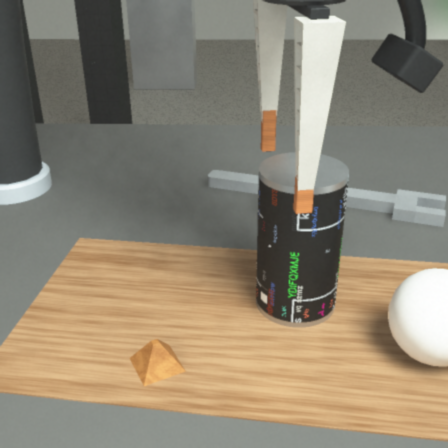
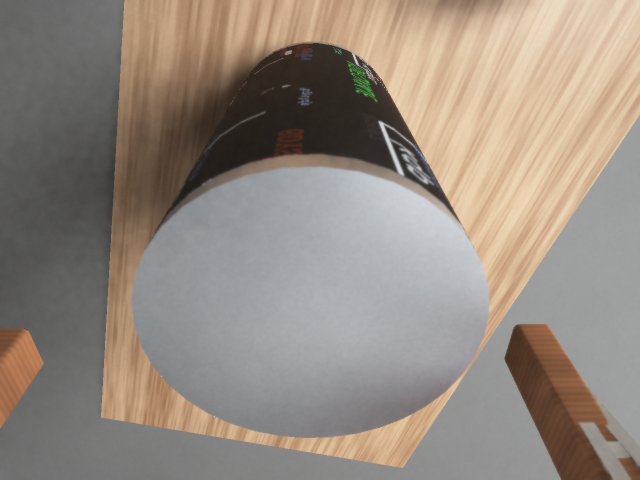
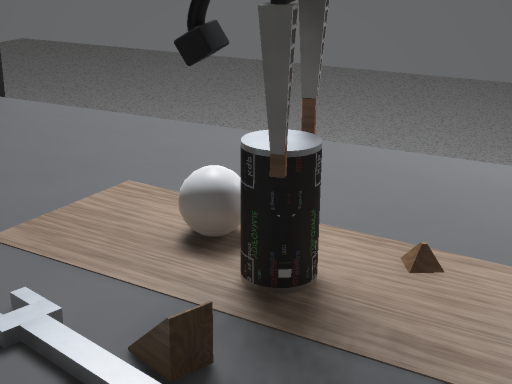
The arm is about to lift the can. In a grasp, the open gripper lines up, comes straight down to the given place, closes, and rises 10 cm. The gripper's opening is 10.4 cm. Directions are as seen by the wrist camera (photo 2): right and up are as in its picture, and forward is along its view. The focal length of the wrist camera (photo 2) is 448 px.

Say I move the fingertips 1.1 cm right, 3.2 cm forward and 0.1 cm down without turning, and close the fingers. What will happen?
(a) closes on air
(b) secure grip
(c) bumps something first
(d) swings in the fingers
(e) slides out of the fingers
e
